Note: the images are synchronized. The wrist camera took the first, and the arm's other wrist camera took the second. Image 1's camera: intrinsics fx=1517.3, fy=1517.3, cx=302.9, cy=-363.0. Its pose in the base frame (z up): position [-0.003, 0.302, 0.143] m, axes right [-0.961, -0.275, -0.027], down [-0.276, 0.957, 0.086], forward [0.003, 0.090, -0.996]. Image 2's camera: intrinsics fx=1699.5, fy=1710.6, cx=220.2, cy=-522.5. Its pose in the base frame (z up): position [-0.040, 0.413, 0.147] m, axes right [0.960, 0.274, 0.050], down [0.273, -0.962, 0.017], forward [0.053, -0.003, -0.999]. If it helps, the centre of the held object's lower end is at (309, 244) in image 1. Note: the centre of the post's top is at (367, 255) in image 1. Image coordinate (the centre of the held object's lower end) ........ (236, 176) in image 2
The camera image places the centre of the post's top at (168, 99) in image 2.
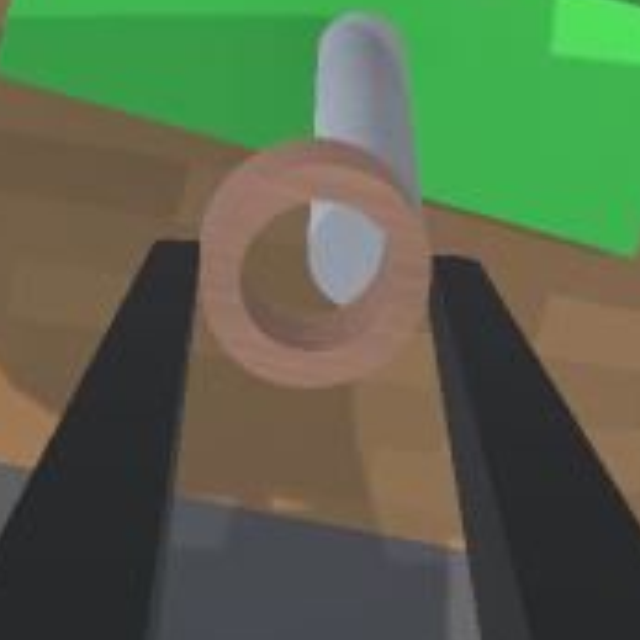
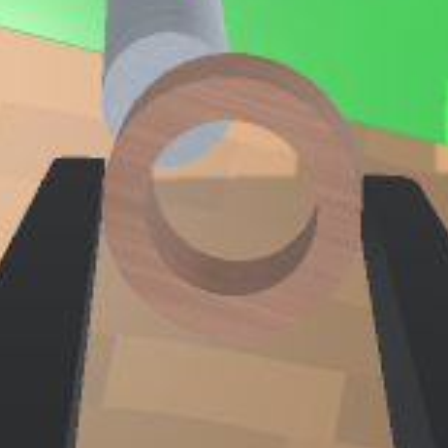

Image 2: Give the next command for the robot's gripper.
Swing the held object's rear end 8° right, pivoting on its leading end. Shift the held object 5 mm left and 4 mm to the near side. Then guide it straight on.
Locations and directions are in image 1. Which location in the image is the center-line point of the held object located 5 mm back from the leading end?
(316, 274)
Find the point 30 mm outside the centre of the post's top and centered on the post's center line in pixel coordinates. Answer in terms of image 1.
(374, 469)
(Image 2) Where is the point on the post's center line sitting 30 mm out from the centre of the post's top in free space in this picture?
(177, 287)
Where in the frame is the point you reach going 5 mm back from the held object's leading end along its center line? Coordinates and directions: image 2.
(230, 205)
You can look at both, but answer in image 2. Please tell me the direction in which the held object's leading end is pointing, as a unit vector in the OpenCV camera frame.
[0.08, -0.01, 1.00]
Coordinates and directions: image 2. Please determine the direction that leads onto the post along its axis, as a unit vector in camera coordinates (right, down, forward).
[-0.05, -0.02, 1.00]
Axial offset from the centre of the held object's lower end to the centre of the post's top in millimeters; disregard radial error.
6 mm
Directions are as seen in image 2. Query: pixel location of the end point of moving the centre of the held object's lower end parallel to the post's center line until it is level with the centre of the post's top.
(231, 146)
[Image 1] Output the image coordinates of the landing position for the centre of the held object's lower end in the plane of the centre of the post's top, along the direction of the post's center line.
(311, 213)
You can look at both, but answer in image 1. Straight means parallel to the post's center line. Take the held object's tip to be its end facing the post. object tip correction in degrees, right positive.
8
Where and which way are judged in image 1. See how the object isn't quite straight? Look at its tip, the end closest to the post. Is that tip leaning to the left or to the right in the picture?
Left
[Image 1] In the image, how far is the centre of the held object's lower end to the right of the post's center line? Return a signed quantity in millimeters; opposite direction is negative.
-5
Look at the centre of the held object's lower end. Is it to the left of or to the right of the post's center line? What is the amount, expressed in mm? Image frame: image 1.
left, 5 mm
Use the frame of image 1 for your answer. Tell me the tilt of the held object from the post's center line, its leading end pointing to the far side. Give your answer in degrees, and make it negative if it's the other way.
0
